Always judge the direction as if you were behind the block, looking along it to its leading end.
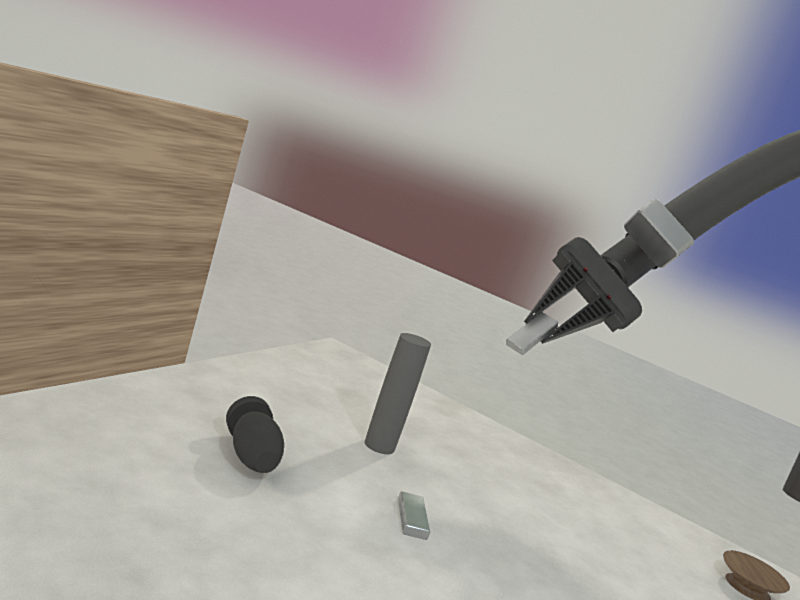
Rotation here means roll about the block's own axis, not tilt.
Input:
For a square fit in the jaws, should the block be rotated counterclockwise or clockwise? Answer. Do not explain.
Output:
counterclockwise

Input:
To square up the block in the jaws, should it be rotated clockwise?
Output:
no
